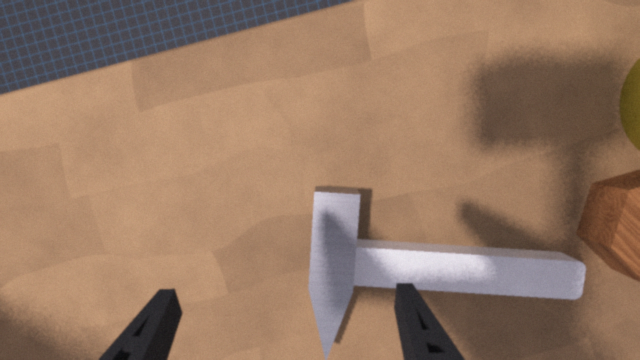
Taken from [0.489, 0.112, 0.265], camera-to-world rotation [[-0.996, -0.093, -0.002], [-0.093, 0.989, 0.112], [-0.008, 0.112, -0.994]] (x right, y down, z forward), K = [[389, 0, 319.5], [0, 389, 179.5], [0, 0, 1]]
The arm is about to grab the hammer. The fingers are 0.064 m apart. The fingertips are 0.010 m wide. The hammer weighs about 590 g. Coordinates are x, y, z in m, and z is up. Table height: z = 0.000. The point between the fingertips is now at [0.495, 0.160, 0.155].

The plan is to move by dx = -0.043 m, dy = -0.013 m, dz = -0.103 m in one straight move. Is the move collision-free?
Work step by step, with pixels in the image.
Path of the gripper's tip: [286, 298] to [382, 205]
Height above the table: 0.155 m to 0.052 m
Nothing is in the way.
Answer: Yes
